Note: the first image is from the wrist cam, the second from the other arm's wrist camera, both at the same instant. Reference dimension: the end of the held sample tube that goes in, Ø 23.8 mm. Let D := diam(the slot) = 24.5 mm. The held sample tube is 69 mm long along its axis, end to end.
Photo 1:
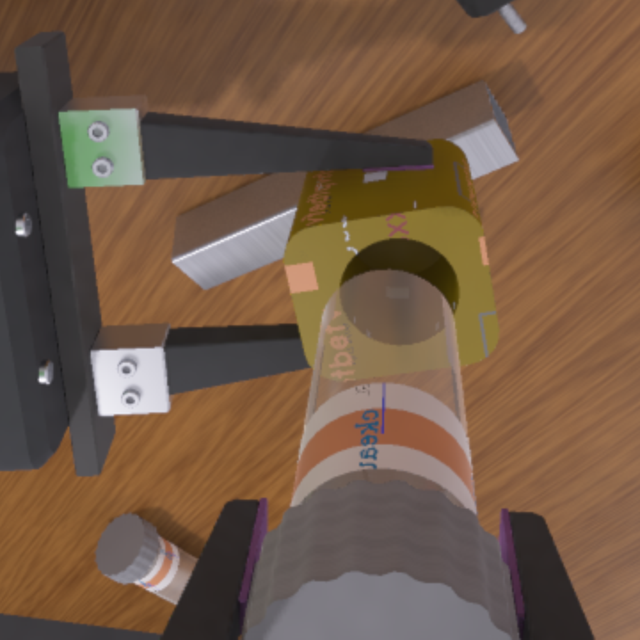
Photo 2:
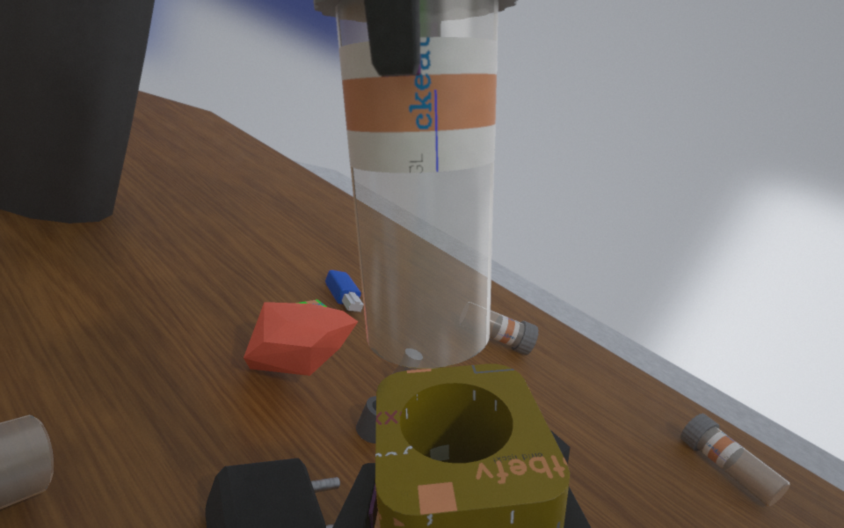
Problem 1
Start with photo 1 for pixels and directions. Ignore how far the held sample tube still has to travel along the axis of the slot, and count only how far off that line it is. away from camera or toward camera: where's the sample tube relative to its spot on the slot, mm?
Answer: toward camera, 5.3 mm
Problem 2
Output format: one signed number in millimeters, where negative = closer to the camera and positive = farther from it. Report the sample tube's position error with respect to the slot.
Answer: -5.3
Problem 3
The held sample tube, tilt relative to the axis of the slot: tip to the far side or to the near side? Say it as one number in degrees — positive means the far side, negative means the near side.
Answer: 0.0
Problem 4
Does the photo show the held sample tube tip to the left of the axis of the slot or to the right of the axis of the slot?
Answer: left
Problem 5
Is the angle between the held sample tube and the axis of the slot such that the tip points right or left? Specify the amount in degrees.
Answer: 0.0°
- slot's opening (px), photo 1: (399, 292)
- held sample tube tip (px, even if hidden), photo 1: (387, 327)
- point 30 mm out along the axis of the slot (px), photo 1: (399, 380)
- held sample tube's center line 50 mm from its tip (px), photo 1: (382, 544)
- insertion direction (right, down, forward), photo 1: [0.05, -0.29, 0.96]
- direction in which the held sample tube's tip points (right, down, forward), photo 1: [0.05, -0.29, 0.96]
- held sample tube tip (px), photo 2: (428, 336)
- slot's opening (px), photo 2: (455, 418)
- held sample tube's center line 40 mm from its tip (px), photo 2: (420, 121)
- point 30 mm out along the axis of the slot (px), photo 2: (454, 294)
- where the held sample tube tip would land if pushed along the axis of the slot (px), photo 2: (431, 424)
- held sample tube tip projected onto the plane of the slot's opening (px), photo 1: (389, 269)
